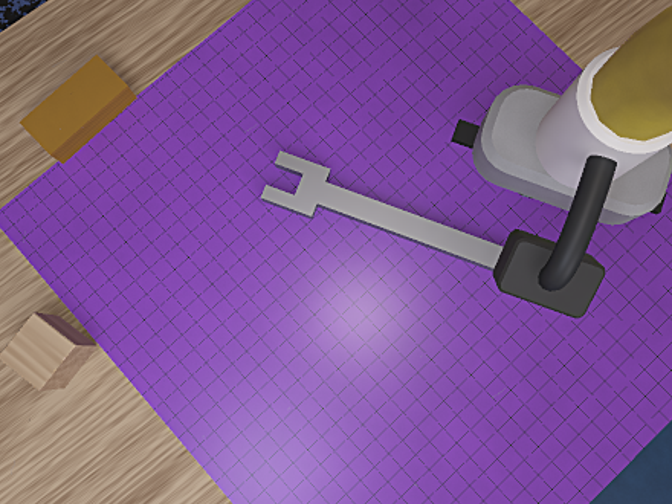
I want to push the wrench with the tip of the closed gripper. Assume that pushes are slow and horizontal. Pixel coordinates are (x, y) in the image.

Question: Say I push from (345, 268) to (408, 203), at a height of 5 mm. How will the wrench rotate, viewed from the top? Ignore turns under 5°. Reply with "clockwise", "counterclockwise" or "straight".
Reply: straight
